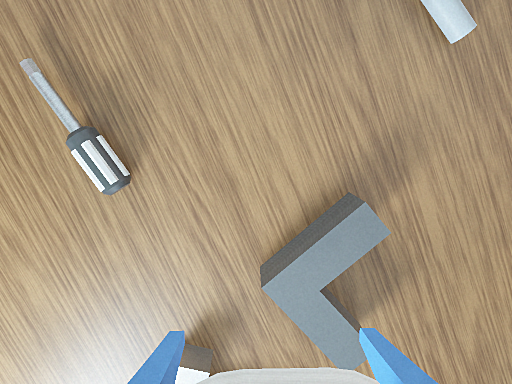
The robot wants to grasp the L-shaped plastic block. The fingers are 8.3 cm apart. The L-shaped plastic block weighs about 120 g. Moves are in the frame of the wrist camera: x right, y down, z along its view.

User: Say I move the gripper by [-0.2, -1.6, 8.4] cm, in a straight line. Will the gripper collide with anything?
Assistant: Yes

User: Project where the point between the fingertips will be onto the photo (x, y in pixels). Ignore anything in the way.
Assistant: [264, 262]
